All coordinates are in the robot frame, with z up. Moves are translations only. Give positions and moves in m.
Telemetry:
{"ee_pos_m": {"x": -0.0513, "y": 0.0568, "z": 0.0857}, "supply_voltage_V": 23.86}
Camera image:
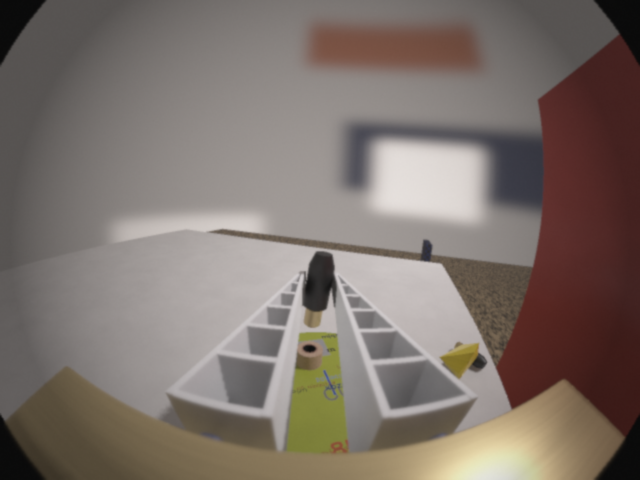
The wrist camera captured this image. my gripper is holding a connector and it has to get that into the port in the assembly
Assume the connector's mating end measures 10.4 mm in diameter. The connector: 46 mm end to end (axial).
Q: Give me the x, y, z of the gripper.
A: {"x": -0.0513, "y": 0.0568, "z": 0.0857}
